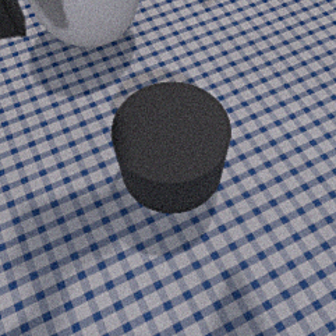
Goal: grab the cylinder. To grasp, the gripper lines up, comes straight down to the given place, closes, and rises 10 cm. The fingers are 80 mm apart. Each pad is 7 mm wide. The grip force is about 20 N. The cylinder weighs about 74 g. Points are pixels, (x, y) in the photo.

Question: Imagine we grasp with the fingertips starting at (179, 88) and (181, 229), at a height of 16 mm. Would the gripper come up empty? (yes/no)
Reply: no
